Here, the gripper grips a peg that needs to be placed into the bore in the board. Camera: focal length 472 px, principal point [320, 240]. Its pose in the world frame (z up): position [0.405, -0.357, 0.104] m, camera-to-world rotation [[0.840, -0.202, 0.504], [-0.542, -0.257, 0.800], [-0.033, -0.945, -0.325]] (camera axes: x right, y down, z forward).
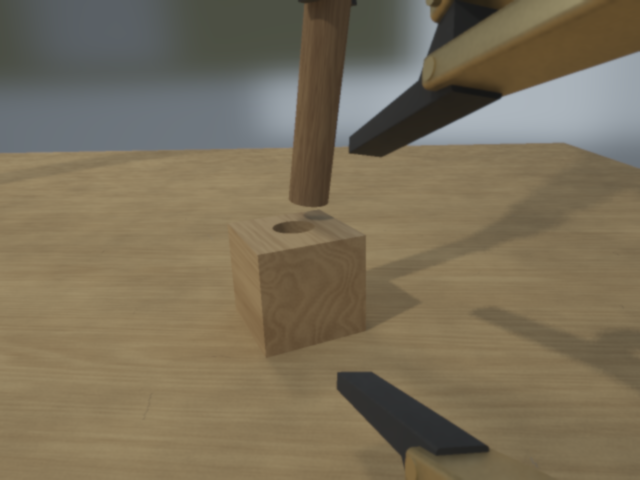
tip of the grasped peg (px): [308, 200]
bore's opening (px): [293, 227]
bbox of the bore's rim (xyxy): [272, 220, 314, 233]
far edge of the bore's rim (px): [293, 220]
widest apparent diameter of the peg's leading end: 40 px
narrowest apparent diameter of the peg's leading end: 12 px
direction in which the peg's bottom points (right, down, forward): [-0.10, 0.92, 0.38]
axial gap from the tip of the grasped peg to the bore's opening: 8.2 mm
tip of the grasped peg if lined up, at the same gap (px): [292, 208]
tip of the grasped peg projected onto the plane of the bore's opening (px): [309, 217]
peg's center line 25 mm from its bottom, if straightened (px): [306, 144]
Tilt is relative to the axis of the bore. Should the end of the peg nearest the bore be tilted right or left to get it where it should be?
right
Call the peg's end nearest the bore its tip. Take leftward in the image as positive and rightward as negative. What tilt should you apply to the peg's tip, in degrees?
-8°
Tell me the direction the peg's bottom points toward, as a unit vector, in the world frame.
[-0.08, 0.13, -0.99]
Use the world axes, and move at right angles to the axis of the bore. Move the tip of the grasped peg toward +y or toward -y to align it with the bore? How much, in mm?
7.6 mm -y
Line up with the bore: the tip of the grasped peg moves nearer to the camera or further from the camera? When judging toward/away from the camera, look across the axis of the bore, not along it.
nearer
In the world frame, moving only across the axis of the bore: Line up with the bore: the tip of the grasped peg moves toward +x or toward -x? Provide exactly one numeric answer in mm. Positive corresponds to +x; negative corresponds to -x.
-12.6
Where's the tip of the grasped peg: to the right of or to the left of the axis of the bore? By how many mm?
7.1 mm right
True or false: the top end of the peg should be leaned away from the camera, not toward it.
True
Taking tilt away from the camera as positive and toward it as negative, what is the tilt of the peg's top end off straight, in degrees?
-4°
